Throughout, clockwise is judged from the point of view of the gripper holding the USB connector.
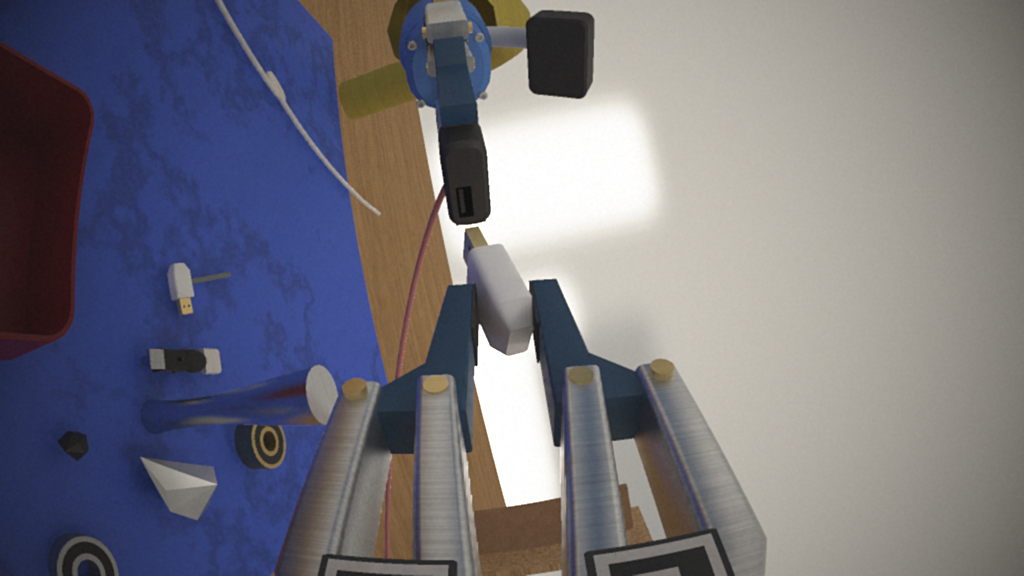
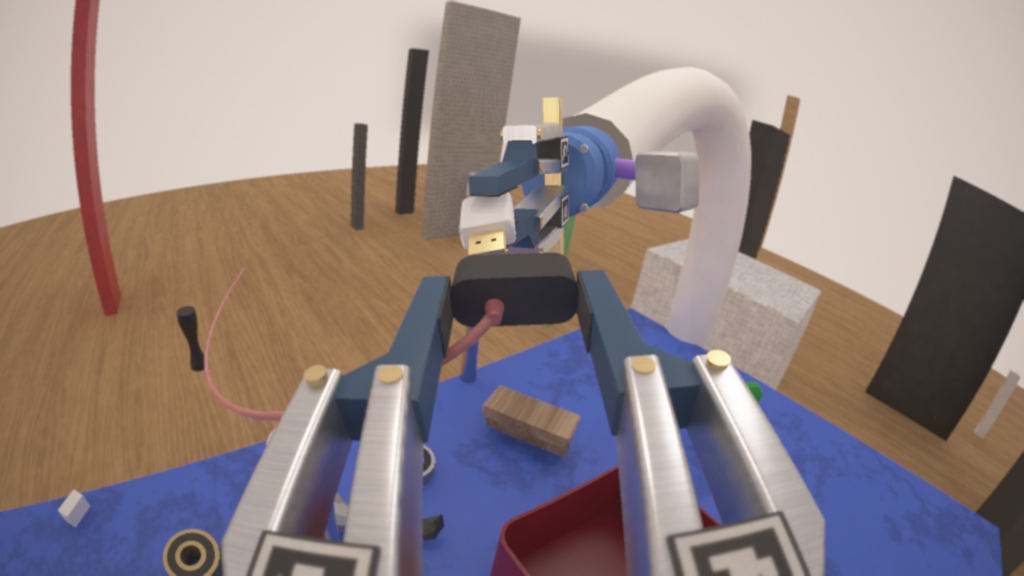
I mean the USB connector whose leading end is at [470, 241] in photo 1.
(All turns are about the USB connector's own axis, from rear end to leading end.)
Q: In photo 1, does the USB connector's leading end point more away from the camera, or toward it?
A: Away
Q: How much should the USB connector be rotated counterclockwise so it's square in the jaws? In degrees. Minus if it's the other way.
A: 9
